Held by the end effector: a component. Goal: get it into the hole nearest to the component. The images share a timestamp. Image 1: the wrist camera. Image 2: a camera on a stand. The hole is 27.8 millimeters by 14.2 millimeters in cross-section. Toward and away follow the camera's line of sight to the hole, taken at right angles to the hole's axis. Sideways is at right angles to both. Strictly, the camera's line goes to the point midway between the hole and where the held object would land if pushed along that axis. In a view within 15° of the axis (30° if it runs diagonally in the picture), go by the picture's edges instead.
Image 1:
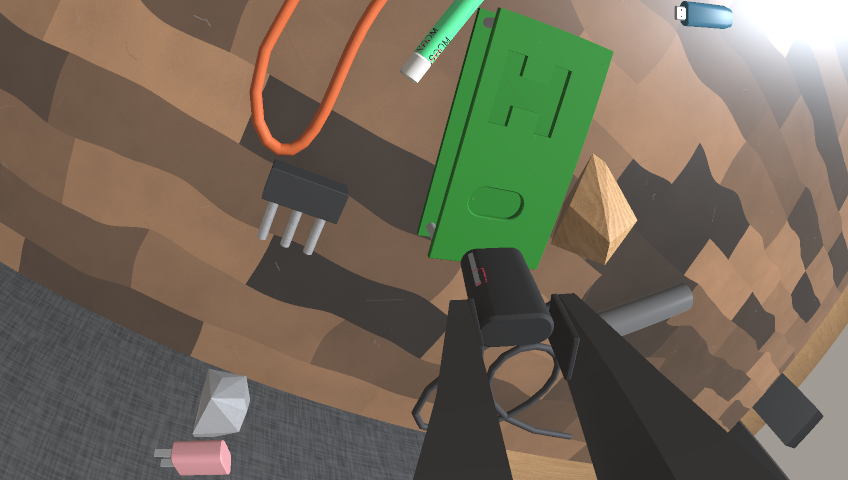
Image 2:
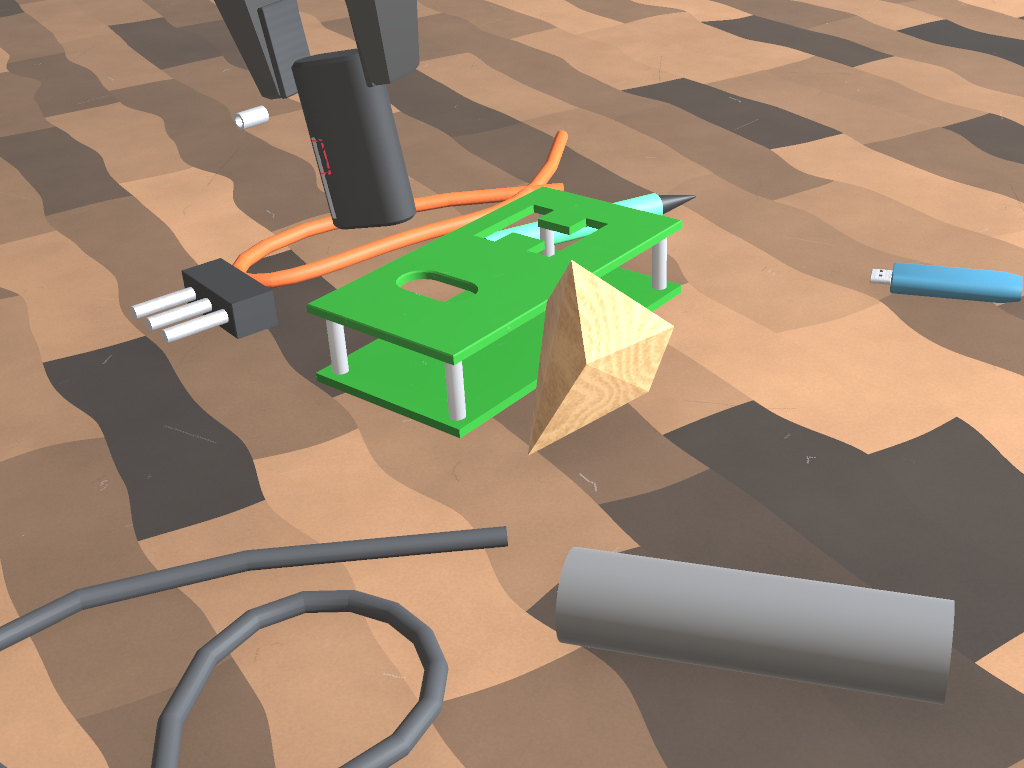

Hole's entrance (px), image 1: (496, 204)
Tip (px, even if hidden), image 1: (491, 260)
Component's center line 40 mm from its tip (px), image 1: (510, 316)
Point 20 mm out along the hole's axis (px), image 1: (513, 223)
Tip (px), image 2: (375, 221)
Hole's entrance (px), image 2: (436, 285)
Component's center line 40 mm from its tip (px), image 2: (341, 86)
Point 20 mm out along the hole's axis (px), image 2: (431, 225)
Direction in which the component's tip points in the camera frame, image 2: [0.20, 0.90, 0.38]
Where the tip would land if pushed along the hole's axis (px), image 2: (384, 299)
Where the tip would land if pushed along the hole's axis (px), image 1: (473, 233)

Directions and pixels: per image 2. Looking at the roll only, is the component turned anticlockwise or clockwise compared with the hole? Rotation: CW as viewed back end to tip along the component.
Anticlockwise

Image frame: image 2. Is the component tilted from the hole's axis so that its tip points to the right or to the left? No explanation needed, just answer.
Right

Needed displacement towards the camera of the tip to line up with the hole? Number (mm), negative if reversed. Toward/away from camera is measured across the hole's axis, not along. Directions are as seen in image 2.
-6.3

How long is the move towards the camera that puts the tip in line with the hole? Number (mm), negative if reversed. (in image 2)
-6.3

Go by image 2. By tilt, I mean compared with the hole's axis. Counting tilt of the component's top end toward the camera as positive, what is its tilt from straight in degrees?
-8°

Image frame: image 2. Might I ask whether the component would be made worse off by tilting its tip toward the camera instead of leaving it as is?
Yes

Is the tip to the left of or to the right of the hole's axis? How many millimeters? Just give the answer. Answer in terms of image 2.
Left, 16.3 mm

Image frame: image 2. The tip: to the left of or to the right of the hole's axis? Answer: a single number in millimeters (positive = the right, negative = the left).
-16.3

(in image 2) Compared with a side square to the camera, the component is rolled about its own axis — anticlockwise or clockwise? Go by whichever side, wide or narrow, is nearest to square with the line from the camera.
Clockwise
